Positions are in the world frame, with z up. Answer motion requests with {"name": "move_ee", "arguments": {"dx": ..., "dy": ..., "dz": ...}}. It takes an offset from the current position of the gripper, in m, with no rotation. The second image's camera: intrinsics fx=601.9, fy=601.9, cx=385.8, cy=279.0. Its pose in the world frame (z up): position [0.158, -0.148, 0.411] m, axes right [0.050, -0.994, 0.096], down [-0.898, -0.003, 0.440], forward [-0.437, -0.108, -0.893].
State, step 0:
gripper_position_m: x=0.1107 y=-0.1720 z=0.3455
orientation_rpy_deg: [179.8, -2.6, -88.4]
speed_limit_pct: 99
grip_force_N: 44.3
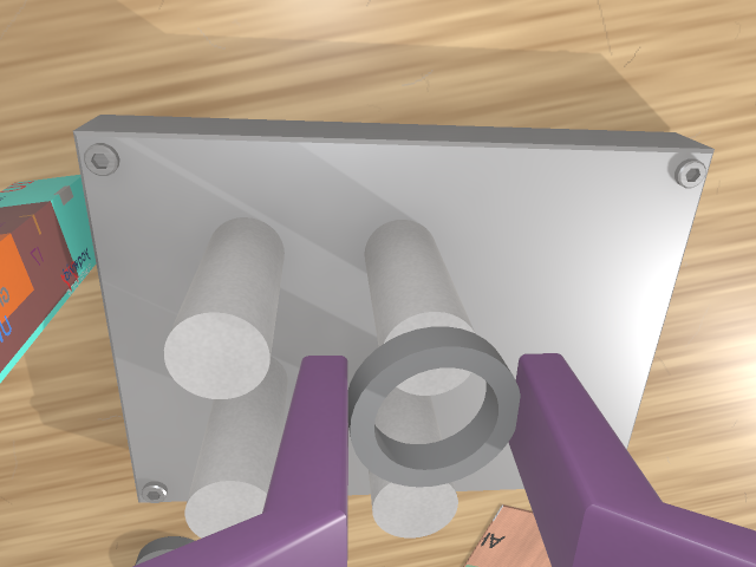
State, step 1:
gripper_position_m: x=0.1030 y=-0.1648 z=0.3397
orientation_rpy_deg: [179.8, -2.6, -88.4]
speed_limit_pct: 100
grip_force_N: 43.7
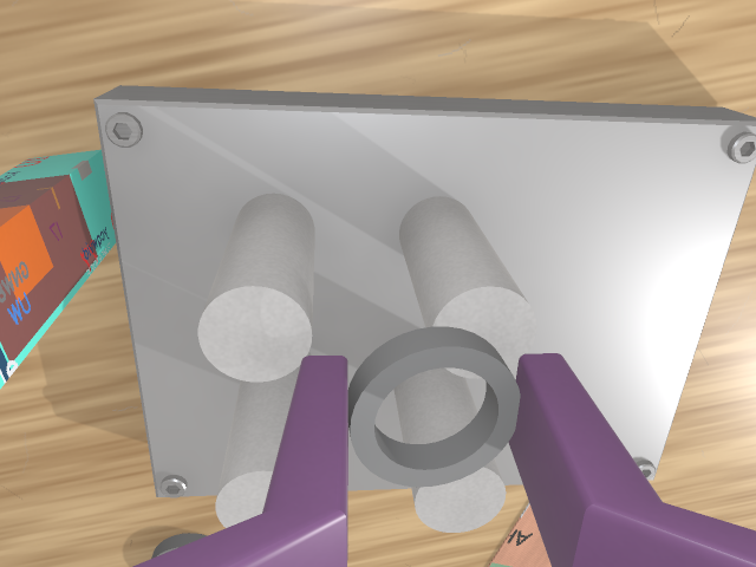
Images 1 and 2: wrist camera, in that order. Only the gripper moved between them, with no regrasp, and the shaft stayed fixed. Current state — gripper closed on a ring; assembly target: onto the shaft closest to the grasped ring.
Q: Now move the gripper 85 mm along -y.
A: {"name": "move_ee", "arguments": {"dx": 0.0000, "dy": -0.0850, "dz": 0.0000}}
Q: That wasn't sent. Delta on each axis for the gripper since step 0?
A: x=-0.0077 y=0.0072 z=-0.0058
